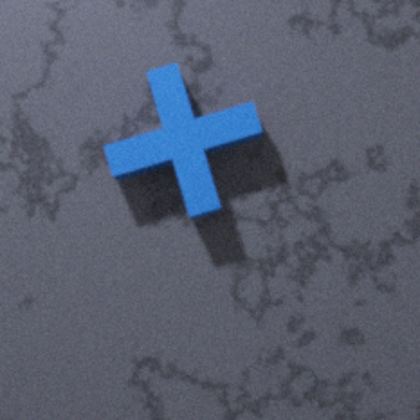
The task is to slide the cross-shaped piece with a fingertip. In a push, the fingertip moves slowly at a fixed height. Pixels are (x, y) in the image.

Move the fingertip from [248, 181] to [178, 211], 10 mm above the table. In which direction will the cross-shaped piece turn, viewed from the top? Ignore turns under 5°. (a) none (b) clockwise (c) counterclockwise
b
